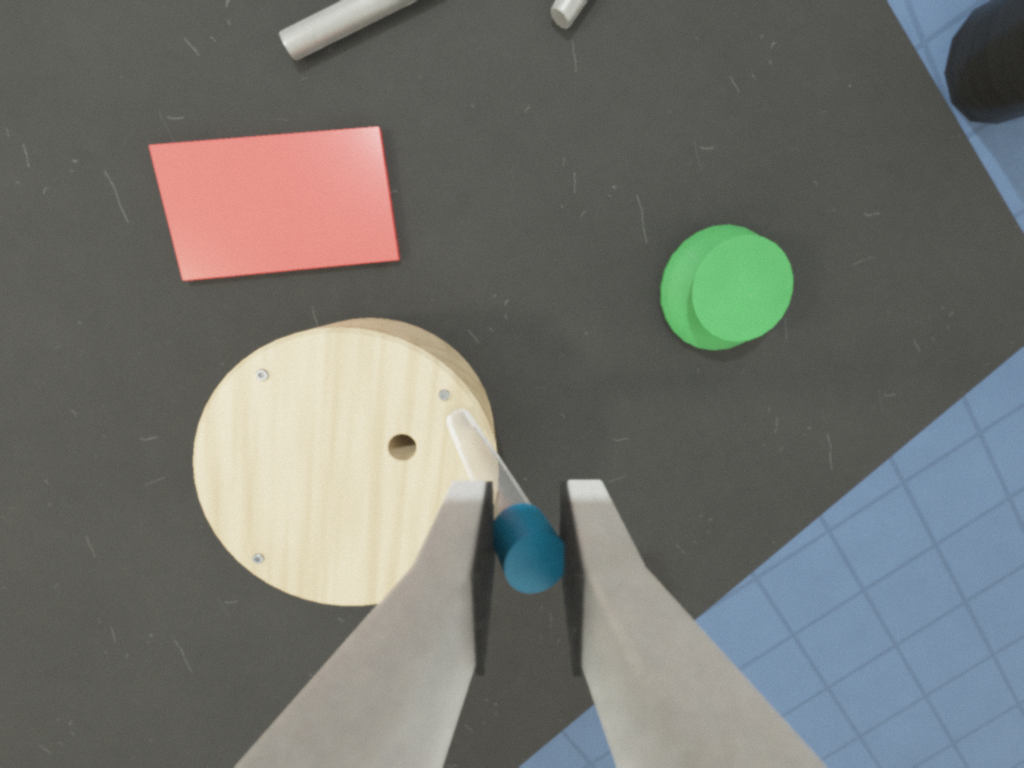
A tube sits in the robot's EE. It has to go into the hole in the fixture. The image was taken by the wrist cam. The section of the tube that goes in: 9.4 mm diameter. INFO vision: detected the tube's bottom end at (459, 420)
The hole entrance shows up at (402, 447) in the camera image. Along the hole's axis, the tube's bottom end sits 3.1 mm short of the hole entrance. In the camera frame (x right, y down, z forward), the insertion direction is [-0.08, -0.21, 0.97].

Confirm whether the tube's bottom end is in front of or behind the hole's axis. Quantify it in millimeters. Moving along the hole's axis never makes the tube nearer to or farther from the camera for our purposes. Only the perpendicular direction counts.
in front, 16.6 mm

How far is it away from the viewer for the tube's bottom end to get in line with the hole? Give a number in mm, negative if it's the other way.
16.6

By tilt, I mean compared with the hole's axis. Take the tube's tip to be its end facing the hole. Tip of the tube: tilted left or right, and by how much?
Left by 10°

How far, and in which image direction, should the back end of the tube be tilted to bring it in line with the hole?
10° to the left

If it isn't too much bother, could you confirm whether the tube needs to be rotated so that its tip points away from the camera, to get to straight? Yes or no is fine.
No

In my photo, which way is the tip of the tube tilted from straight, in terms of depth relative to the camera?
Away from the camera
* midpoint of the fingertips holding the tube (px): (526, 520)
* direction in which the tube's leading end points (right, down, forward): [-0.26, -0.20, 0.95]
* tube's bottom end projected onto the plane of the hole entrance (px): (459, 418)
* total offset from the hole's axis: 23.4 mm
